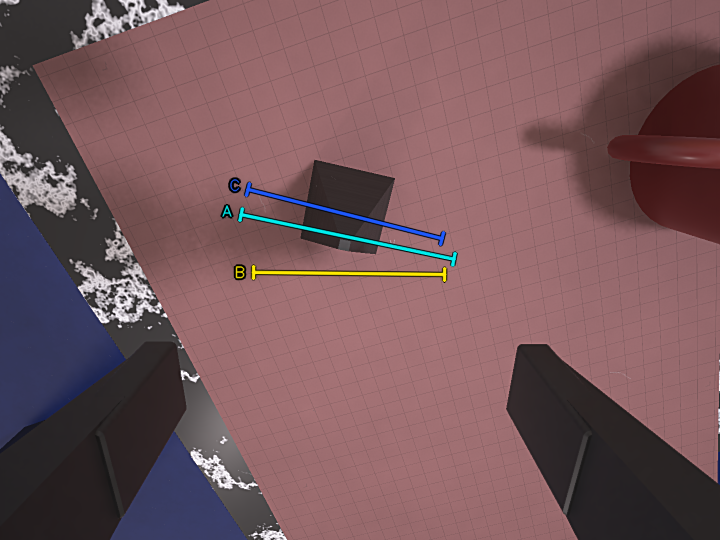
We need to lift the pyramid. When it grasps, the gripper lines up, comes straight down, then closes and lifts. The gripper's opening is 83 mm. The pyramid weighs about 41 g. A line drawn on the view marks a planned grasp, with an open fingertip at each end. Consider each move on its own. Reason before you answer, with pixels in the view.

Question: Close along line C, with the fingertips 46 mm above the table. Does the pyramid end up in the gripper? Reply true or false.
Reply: Open fingertips: (247, 189) and (441, 238)
Way in: clear.
The fingers overlap it by 22 mm from their tips.
Width at the pads: 15 mm
Once gripped, the pads press on it about 15° from head-on.
Weight: about 41 g
Center of mass: (346, 216), 3 mm horizontally from the middle of where it's gripped
The pads can hold that.
Answer: true

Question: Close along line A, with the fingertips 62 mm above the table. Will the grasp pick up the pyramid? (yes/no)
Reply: Open fingertips: (241, 214) and (453, 259)
Way in: clear.
The fingers overlap it by 6 mm from their tips.
Width at the pads: 6 mm
Once gripped, the pads press on it about 15° from head-on.
Weight: about 41 g
Center of mass: (346, 216), 0 mm horizontally from the middle of where it's gripped
The pads can hold that.
Answer: yes
